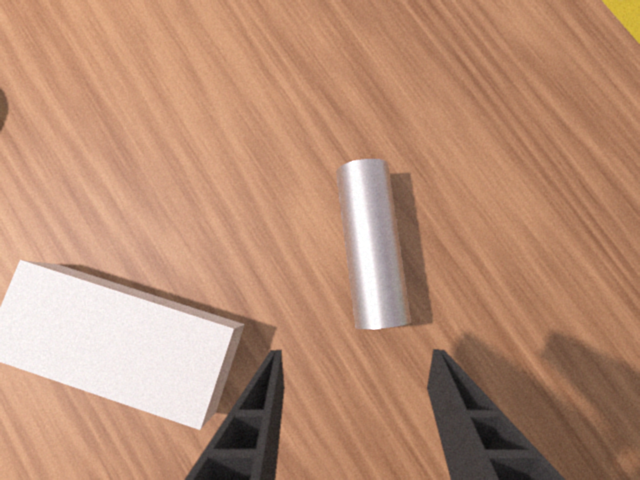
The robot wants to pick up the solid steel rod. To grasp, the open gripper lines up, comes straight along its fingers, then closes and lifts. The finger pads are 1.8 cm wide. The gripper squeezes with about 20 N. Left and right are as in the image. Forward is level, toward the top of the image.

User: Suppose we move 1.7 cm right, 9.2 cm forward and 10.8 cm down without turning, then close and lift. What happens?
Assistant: It swings in the fingers, since they grip too far from its center of mass.
